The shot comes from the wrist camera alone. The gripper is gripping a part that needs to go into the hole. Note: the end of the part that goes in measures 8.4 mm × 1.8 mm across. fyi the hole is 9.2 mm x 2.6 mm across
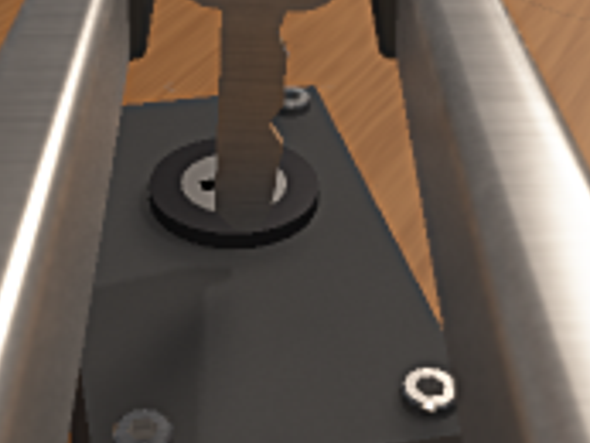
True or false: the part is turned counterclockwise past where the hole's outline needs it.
False
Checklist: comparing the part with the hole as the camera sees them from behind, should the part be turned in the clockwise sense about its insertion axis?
No
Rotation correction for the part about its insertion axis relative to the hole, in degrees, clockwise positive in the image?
-13
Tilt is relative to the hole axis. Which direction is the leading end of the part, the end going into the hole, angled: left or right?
left
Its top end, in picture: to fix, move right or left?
left
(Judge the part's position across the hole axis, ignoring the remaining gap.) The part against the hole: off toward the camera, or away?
toward the camera
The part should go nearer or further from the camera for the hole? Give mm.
Further, 15 mm.
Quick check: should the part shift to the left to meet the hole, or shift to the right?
It should shift to the left.
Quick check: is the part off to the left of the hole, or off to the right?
It's off to the right.
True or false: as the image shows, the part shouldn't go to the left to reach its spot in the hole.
False
